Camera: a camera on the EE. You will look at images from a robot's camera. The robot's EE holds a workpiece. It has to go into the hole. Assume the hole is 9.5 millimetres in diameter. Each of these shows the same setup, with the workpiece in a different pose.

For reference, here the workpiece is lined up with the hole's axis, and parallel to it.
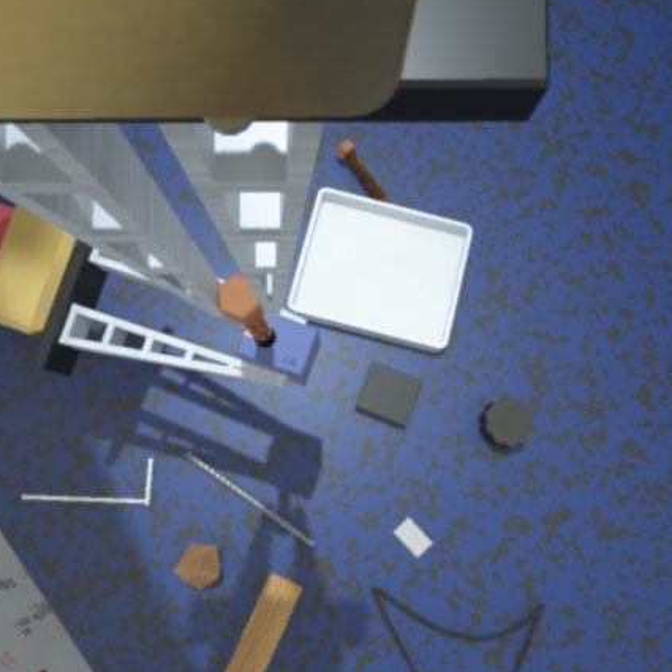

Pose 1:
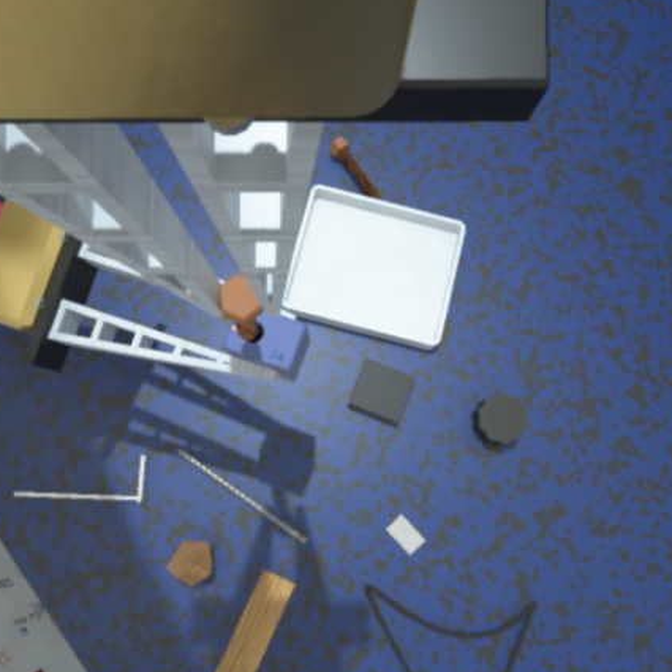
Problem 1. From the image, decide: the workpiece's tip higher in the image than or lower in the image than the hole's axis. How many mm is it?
1.8 mm lower
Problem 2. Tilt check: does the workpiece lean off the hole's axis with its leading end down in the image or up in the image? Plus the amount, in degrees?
1° up
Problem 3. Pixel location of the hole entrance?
[252, 331]
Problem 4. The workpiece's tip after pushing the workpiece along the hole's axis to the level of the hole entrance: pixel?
[251, 335]

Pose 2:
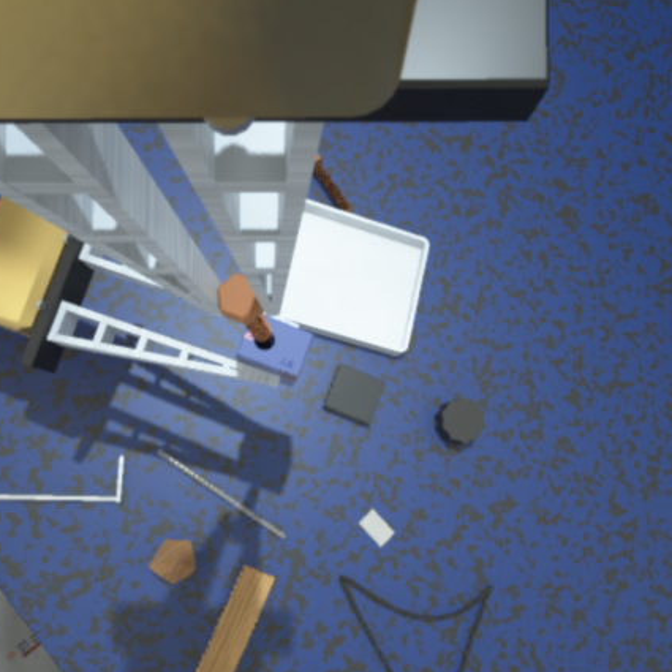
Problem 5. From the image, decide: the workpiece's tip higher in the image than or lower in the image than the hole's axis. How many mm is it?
1.2 mm lower
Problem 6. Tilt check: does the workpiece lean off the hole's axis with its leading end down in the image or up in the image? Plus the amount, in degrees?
0°
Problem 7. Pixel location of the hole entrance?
[264, 340]
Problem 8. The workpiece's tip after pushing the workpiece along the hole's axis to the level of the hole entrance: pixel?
[260, 342]

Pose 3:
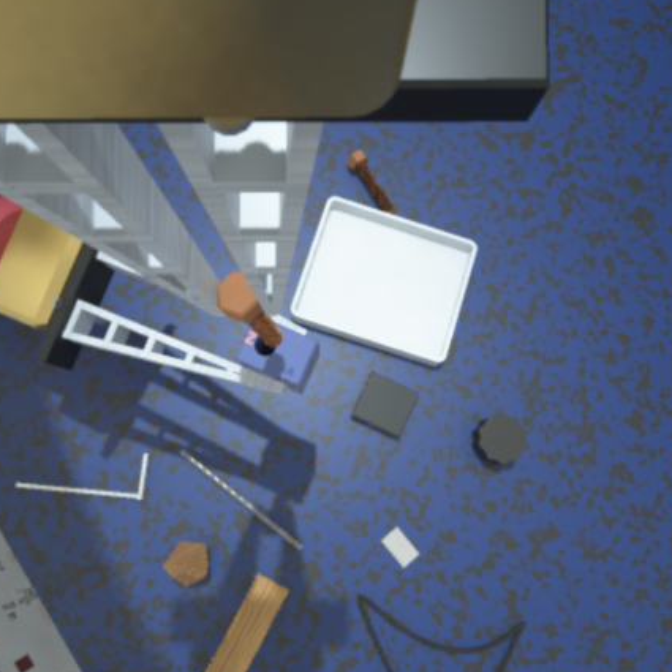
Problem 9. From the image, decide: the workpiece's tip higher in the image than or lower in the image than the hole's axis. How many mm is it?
0.4 mm higher
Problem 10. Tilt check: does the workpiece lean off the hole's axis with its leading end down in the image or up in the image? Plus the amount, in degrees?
4° down
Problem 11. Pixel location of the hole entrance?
[265, 345]
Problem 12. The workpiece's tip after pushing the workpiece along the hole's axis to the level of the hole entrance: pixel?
[277, 344]
